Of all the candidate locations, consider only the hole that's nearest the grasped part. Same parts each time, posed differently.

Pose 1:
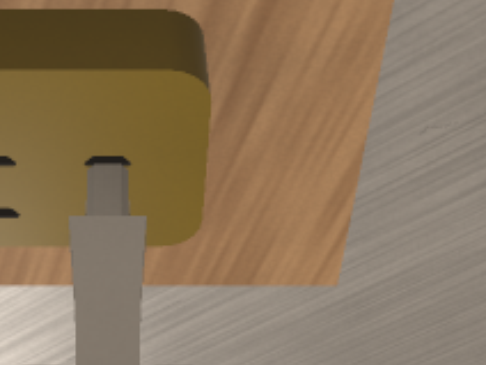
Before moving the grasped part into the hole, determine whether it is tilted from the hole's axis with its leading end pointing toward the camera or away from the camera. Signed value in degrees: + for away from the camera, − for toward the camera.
0
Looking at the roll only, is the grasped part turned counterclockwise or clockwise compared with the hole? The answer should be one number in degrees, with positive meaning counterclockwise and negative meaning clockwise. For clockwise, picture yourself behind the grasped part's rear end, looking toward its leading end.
0
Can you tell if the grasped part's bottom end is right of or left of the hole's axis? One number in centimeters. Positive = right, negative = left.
0.00
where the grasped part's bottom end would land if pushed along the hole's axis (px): (107, 161)

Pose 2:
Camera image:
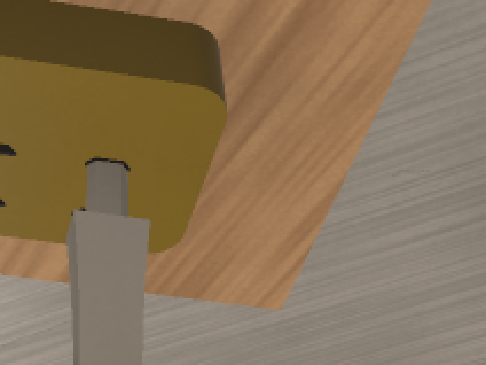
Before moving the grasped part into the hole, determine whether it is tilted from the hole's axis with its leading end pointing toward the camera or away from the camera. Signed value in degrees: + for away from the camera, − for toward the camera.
0
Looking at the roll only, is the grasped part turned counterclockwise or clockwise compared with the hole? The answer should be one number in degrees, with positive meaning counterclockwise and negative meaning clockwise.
0
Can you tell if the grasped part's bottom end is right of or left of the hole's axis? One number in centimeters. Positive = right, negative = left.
0.00
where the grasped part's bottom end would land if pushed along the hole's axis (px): (108, 164)
